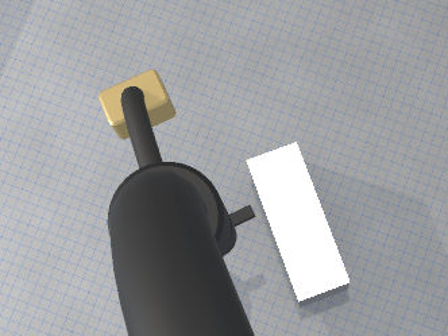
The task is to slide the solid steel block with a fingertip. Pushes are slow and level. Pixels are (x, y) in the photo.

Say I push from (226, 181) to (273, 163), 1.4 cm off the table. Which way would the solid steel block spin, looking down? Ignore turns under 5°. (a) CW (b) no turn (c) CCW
a
